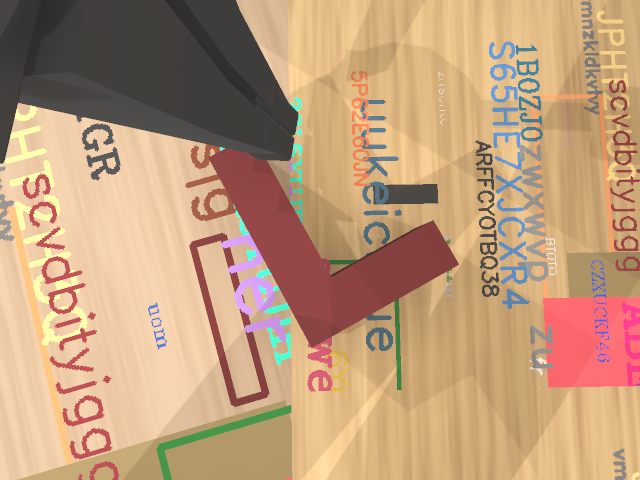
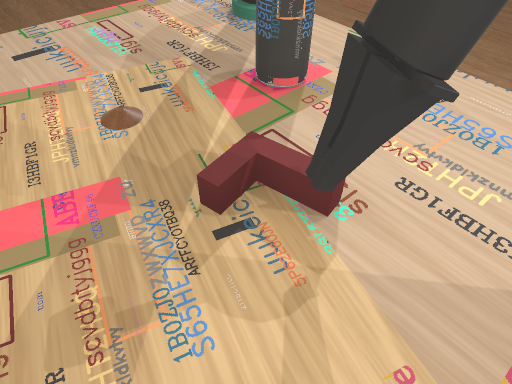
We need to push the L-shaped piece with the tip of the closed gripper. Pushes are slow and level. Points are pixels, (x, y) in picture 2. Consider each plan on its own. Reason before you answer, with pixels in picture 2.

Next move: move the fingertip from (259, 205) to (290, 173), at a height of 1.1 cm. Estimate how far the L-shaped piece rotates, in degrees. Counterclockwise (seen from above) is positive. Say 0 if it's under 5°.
Center of mass: (267, 174)
Looking along the push, its line passes 1.3 cm right of the center of mass.
Pushing on the right turns it counterclockwise.
Answer: 34

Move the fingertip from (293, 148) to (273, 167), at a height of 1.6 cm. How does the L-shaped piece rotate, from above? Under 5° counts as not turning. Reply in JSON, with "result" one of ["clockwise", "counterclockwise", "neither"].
Center of mass: (267, 174)
Looking along the push, its line passes 0.1 cm right of the center of mass.
That leaves almost no lever to turn it.
Answer: {"result": "neither"}
